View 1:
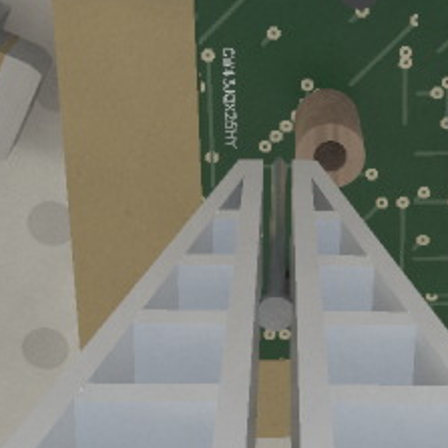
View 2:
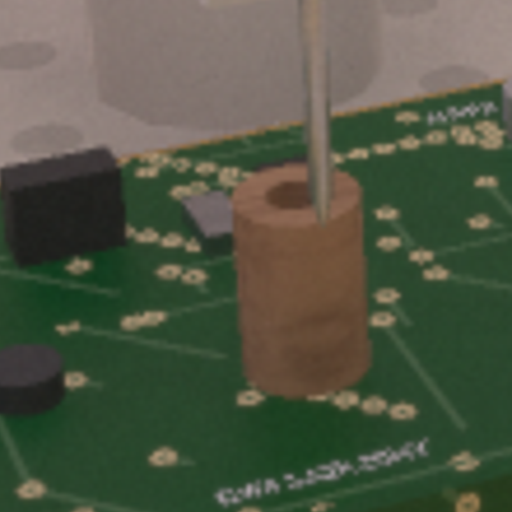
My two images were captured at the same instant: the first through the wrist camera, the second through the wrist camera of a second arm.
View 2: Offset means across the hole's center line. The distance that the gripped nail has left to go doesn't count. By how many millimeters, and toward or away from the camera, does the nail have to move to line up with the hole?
7.1 mm away from the camera.
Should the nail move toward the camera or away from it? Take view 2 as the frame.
away
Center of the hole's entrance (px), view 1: [330, 156]
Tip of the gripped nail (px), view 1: [279, 157]
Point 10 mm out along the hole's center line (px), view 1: [333, 185]
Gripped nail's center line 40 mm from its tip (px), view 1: [275, 307]
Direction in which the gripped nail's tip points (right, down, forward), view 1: [-0.02, -0.29, 0.96]
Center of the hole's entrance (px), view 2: [295, 194]
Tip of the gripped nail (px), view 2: [322, 226]
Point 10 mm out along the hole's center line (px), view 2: [288, 78]
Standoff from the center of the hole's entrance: 0.9 mm
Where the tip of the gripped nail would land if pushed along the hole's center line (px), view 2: [323, 237]
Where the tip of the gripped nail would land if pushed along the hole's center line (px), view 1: [279, 155]
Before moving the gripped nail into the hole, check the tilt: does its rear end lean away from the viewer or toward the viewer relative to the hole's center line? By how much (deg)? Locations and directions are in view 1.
Away, 0.5°
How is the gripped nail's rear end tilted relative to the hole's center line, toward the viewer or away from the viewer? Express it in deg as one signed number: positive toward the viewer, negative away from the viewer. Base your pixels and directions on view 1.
-0.5
